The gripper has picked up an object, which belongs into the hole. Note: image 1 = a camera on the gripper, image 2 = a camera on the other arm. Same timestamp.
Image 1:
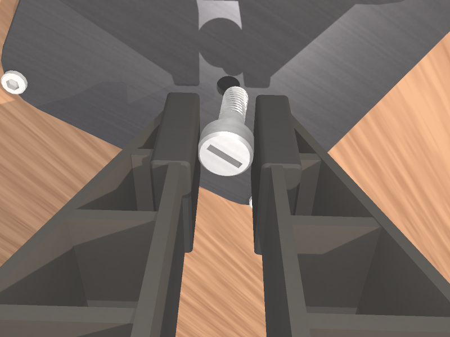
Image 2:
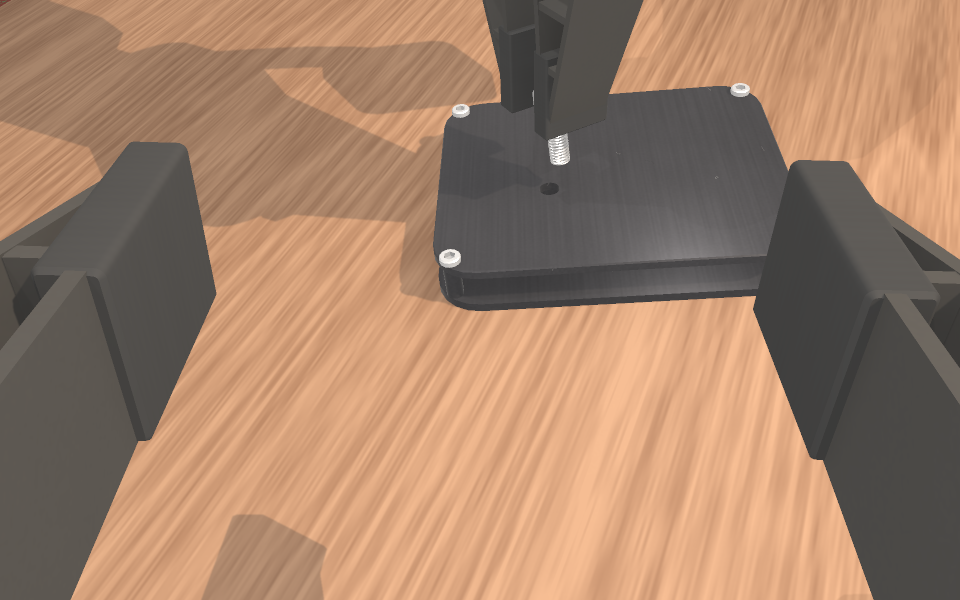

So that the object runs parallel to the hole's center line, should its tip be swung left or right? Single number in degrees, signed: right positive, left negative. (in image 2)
-3
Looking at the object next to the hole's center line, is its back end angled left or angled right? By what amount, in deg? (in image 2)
left, 3 degrees
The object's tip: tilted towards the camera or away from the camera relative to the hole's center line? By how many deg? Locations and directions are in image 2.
towards, 5 degrees
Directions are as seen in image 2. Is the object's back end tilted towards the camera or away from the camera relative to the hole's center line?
away
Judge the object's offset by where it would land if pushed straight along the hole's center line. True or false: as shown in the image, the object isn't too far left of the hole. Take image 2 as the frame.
True
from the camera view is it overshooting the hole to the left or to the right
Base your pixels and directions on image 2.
to the right
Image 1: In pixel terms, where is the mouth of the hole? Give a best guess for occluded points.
(228, 86)
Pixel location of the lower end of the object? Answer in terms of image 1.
(236, 96)
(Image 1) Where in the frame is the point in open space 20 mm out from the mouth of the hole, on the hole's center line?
(227, 131)
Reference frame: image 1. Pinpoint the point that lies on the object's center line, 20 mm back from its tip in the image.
(226, 147)
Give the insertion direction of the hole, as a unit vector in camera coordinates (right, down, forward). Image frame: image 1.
[0.02, -0.64, 0.77]
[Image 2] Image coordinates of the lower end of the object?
(560, 160)
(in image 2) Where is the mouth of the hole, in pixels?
(549, 188)
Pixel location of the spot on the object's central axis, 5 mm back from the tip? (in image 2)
(558, 145)
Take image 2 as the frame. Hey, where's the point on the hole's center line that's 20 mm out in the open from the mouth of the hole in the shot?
(546, 133)
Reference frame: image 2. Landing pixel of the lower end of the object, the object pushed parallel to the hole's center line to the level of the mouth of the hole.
(561, 187)
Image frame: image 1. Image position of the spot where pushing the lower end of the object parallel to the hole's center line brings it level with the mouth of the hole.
(236, 76)
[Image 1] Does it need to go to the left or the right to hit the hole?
left
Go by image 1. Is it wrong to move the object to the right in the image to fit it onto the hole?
Yes
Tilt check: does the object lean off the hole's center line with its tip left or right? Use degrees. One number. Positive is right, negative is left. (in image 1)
+6
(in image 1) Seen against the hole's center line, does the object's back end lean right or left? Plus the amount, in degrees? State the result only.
left, 6 degrees
